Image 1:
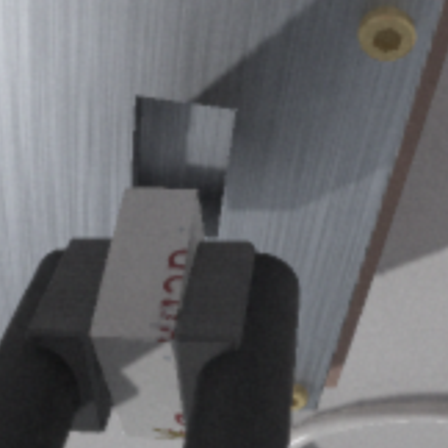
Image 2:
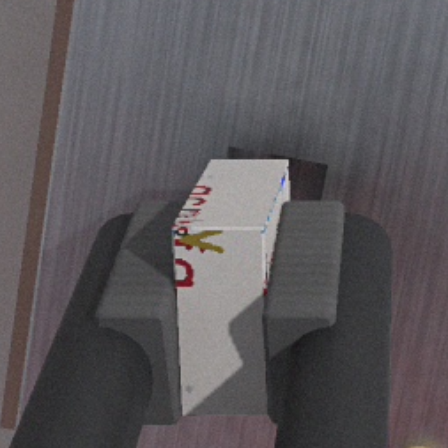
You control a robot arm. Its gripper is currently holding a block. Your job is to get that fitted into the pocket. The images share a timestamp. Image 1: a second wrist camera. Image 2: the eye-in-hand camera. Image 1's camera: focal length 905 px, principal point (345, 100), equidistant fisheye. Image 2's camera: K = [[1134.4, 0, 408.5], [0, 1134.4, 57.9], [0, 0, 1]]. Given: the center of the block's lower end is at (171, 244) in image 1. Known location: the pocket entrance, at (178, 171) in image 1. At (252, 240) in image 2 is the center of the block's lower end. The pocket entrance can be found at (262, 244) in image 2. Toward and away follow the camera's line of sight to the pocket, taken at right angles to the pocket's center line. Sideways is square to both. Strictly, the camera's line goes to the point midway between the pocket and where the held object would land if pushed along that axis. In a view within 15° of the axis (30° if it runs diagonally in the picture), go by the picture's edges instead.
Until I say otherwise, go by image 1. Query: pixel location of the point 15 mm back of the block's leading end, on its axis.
(154, 342)
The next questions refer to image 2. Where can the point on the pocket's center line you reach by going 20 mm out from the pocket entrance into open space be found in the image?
(237, 312)
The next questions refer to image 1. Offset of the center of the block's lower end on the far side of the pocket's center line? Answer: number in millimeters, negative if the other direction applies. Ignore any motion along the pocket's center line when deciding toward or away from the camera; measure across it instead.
+3.7
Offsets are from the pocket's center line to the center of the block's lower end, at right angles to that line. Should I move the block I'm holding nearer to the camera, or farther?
I should move it nearer.
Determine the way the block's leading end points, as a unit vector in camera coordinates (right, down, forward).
[0.00, -0.62, 0.79]
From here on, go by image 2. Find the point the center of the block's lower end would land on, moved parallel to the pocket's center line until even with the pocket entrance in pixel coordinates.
(262, 214)
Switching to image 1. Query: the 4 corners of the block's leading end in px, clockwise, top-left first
(125, 186), (197, 187), (214, 295), (149, 293)
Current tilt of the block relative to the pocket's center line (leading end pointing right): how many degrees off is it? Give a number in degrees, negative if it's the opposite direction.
0
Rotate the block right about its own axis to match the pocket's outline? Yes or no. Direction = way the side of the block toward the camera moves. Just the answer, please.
yes
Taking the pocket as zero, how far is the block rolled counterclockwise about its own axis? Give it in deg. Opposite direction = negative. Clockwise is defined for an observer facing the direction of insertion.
+11
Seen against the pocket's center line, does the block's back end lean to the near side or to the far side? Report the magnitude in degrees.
near side, 1°
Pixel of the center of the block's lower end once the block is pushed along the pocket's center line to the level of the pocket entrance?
(181, 193)
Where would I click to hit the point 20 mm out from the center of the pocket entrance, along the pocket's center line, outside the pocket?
(155, 295)
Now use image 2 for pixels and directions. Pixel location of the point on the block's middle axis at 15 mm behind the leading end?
(232, 294)
